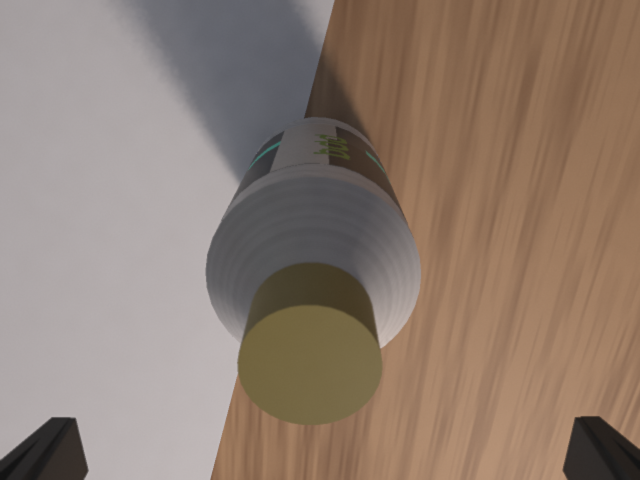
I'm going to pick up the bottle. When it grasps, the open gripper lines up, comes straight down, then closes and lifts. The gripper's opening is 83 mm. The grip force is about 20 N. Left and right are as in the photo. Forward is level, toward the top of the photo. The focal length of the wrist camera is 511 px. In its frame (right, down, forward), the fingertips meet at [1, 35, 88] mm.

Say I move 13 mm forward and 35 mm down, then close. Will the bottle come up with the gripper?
Yes

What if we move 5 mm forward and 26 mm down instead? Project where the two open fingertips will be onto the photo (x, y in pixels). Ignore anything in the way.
[131, 333] and [517, 332]

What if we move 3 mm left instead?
[65, 444] and [550, 443]

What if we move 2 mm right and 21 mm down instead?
[137, 369] and [535, 368]
